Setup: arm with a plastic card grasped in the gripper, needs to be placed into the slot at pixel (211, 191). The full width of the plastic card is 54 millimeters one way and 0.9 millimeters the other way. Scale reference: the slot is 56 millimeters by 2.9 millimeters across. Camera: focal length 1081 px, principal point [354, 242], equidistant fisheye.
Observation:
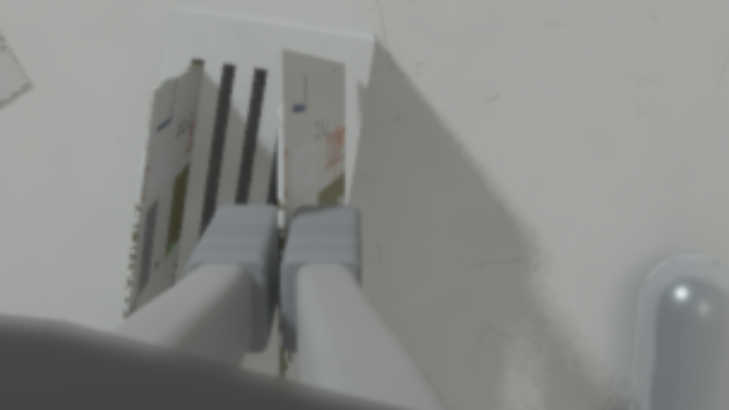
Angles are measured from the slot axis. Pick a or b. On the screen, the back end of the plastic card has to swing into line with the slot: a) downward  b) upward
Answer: a
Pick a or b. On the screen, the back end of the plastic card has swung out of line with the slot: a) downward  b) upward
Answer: b
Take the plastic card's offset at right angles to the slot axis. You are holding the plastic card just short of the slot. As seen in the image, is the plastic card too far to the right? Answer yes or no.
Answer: Yes
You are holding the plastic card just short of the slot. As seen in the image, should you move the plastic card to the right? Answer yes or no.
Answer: No
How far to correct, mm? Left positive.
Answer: 28.5 mm
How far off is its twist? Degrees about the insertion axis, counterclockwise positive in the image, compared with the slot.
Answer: +9
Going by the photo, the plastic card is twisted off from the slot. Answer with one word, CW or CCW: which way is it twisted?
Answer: CCW
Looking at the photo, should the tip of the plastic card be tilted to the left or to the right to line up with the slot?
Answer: To the left.
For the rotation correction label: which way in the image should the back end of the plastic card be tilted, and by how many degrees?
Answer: Right, 5°
